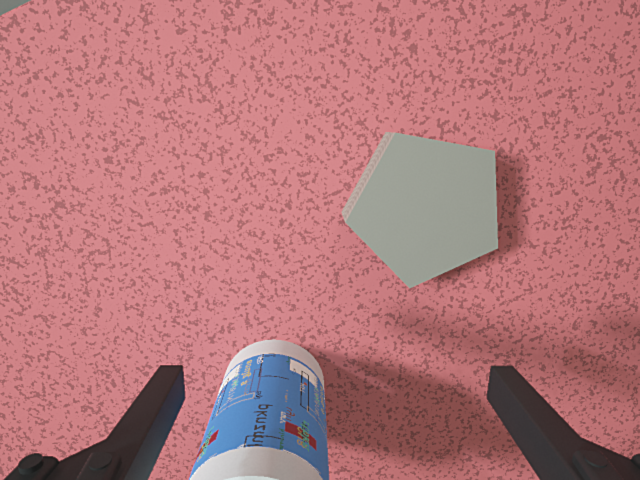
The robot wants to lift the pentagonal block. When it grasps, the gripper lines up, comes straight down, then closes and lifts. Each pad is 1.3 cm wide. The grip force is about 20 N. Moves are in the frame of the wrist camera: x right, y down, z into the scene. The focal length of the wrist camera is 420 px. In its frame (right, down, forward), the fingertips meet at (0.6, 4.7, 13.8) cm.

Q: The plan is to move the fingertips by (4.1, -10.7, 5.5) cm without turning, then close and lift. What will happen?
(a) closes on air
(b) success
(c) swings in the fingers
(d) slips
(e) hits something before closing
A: a

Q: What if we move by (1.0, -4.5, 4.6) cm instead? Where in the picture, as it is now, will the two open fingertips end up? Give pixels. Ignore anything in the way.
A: (242, 244) and (469, 246)

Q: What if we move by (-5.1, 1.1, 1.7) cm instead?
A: (60, 395) and (333, 395)

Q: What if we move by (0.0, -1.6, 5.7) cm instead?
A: (224, 306) and (439, 307)

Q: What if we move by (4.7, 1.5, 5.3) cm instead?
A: (325, 375) and (543, 375)

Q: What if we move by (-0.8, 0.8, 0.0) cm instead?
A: (160, 406) and (465, 405)

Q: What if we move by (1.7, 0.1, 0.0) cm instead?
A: (235, 386) and (538, 386)

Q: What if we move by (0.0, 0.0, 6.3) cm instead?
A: (227, 337) and (435, 337)

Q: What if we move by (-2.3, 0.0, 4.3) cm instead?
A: (162, 347) and (394, 348)
